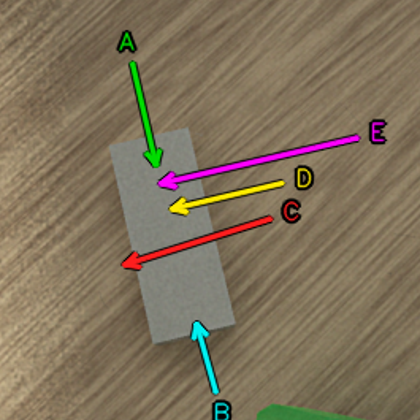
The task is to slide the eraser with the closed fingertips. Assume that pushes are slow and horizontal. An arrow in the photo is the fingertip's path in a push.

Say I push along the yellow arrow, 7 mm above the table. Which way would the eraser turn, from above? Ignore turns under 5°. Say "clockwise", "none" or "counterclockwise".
counterclockwise

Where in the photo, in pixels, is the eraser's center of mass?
[173, 237]

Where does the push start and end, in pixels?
From [282, 183] to [172, 208]
